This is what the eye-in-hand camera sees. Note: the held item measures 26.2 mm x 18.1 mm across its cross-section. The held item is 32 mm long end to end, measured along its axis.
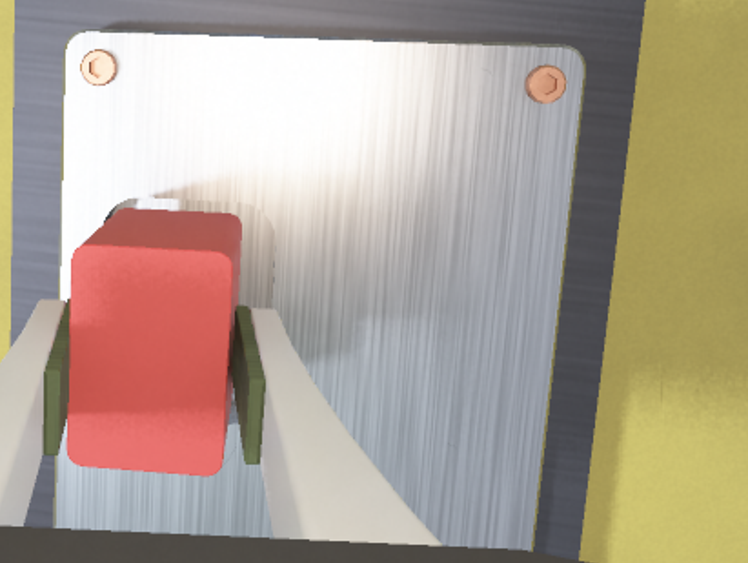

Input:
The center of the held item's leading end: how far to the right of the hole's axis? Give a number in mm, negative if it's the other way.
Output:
-0.8

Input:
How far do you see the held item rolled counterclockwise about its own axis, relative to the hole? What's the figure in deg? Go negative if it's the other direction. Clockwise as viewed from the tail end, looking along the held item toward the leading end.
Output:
0

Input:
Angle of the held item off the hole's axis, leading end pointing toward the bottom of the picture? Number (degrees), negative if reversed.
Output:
0

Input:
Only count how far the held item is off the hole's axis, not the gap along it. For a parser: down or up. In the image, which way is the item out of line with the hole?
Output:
up

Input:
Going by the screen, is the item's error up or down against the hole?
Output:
The error is up on the screen.

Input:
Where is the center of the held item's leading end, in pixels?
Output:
x=173, y=302

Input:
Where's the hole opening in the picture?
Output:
x=184, y=312

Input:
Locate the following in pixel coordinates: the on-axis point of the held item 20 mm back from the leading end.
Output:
x=158, y=337

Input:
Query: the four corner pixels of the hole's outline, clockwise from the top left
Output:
x=102, y=195, x=278, y=204, x=264, y=427, x=96, y=414

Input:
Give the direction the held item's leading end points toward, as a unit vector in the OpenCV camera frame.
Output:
[0.12, -0.18, 0.98]

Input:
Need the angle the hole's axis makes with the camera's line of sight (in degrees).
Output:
14 deg

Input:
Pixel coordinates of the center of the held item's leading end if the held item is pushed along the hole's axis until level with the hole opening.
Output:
x=179, y=289

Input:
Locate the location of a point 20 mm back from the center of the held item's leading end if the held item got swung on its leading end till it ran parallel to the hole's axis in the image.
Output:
x=158, y=337
